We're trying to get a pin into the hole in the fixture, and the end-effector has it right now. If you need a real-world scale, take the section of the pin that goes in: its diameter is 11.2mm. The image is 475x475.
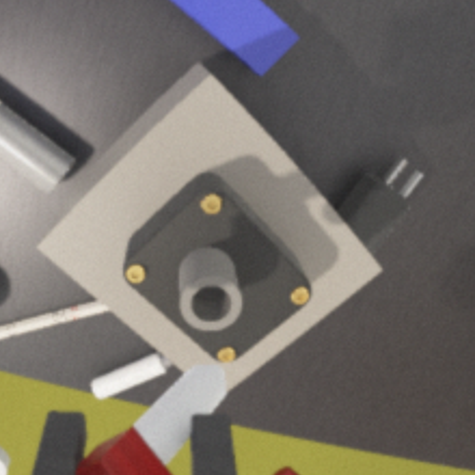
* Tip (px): (217, 371)
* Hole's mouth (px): (211, 304)
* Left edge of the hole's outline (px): (190, 306)
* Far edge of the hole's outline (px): (213, 321)
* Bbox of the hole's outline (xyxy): [190, 285, 231, 321]
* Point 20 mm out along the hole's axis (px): (215, 338)
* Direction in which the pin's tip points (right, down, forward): [0.49, -0.44, 0.75]
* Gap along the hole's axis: 28.8 mm
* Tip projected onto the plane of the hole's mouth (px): (211, 317)

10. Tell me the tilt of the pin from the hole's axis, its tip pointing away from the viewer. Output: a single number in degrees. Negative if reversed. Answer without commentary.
6

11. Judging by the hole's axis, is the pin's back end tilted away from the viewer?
No

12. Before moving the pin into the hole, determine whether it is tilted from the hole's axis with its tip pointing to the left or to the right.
Right

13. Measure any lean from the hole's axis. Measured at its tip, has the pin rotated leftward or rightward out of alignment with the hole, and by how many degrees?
Rightward, 30°

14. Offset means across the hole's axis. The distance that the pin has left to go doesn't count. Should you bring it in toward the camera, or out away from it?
In toward the camera
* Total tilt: 30°
